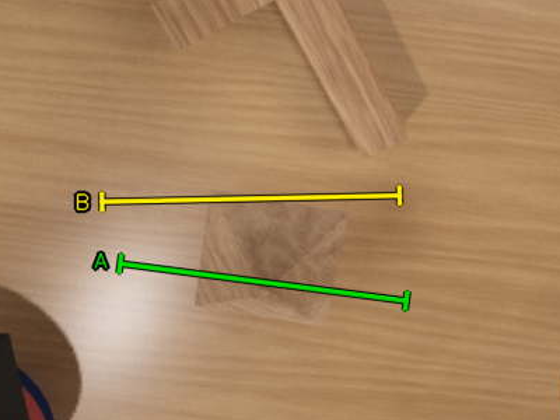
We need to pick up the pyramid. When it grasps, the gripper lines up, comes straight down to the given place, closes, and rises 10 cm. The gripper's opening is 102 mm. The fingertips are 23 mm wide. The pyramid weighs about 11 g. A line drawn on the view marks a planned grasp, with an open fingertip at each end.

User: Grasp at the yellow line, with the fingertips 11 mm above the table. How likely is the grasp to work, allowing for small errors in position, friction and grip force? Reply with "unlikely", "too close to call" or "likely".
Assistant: unlikely
